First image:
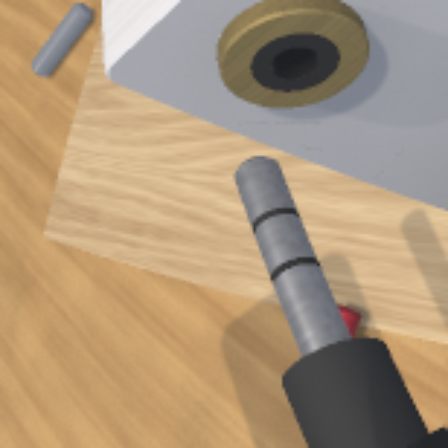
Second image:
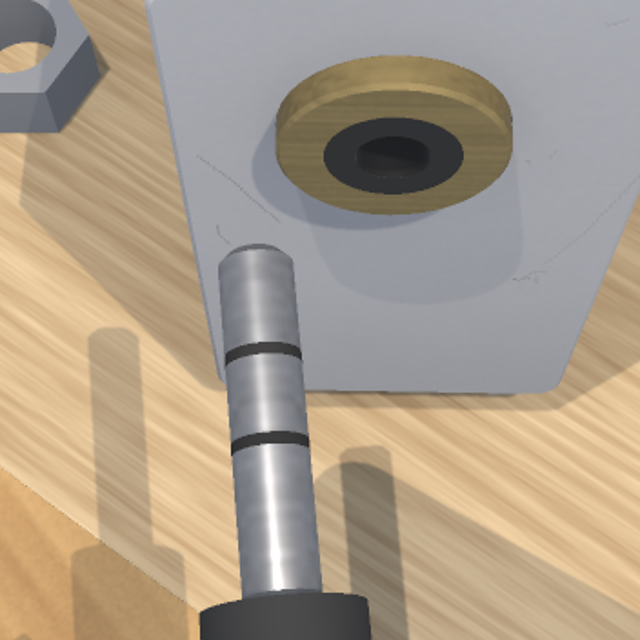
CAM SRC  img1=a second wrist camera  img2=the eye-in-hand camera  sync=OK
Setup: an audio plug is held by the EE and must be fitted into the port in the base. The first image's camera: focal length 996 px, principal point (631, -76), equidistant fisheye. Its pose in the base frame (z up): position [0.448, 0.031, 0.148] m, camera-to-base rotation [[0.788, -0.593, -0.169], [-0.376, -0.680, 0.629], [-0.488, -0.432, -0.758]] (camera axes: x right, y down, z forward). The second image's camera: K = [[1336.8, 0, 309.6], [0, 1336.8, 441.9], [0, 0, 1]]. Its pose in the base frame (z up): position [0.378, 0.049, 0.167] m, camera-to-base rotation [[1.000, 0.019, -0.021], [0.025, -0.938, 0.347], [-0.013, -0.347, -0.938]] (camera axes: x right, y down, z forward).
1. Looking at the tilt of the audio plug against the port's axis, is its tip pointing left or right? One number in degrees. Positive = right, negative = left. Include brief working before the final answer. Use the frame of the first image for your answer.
Tip at (254, 166)
30 mm back along its center line: (334, 366)
If it were straight, that would be at (302, 376)
The difference has a component of 34.0 px right
At about 8.51 px/mm, that's 34.0 / 8.51 = 4.0 mm
Its rear end leans asin(4.0 / 30) = 8° that way, so its tip points left
Final answer: -8
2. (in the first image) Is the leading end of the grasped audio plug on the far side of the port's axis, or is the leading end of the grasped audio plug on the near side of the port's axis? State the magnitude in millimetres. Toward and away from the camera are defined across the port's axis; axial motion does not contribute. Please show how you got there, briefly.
The first image: tip at (254, 166), port at (295, 63)
The second image: tip at (254, 254), port at (393, 157)
Let g be the gap along the axis, d the offset away from the first image's camera, and s the offset to the right in the first image
s ≈ -8.1 mm
In the first image it looks 12.1 mm out along the axis: 0.79 g + 0.62 d + 0.02 s = 12.1
In the second image it looks -11.6 mm across the axis (right is positive): -0.7 d + 0.72 s = -11.6
Solving: g = 9.1 mm, d = 8.2 mm
Final answer: Far side, 8.2 mm
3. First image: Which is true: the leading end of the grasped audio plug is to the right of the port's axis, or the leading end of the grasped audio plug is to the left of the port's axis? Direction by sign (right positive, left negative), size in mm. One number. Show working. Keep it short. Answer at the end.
Tip at (254, 166), port at (295, 63)
Gap along the axis ≈ 9.1 mm
Pushed straight in, it lands at (244, 111)
Its miss has a component of 59.4 px left
Scale that way ≈ 7.37 px/mm
Offset = 59.4 / 7.37 = 8.1 mm
Final answer: -8.1
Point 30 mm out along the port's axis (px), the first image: (344, 264)
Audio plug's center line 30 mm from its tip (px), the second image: (283, 608)
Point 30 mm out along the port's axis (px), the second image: (391, 489)
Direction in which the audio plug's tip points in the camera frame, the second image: [-0.09, -0.96, 0.27]
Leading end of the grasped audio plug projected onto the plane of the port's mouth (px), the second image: (258, 161)
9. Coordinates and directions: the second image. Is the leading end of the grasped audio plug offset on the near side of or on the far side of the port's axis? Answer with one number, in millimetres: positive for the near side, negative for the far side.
-1.1
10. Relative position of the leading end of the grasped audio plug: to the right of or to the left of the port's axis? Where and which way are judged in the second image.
Left
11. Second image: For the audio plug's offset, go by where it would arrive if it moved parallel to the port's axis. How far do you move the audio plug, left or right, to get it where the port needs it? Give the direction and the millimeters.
11.6 mm right
